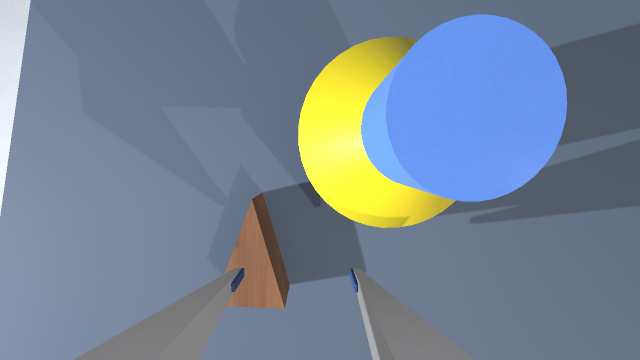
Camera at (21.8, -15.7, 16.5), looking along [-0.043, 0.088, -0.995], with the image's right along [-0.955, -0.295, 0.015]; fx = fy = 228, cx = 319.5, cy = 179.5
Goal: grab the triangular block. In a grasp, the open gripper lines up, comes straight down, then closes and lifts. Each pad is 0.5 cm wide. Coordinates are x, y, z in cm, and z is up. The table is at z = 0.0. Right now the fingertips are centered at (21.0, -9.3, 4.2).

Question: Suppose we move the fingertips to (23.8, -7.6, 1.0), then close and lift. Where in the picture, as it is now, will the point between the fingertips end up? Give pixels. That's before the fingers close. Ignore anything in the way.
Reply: (256, 259)

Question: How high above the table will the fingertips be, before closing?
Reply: 1.0 cm

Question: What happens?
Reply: It's held firmly, and lifts cleanly.

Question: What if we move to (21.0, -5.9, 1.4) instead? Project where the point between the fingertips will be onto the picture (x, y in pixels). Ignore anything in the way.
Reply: (286, 296)

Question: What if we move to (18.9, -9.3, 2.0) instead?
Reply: (330, 263)

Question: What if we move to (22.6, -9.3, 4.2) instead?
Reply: (270, 264)

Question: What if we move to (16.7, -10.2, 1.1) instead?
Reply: (364, 254)
